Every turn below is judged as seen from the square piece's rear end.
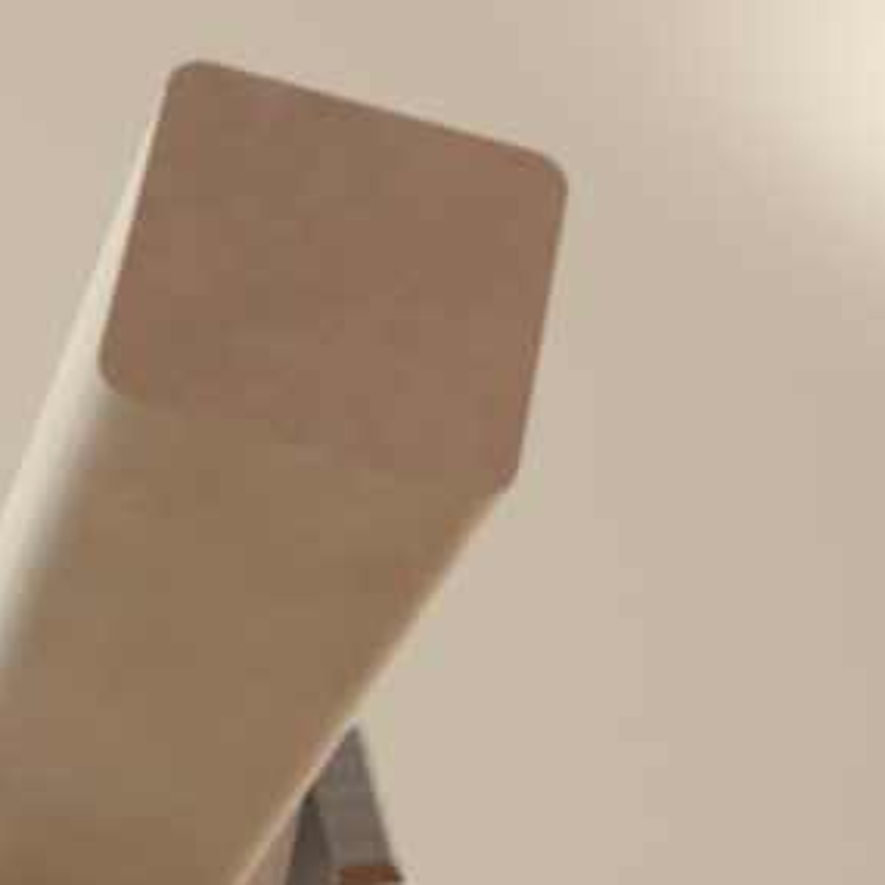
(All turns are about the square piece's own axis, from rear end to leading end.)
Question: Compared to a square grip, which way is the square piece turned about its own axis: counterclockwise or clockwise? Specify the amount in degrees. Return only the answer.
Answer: Counterclockwise, 24°
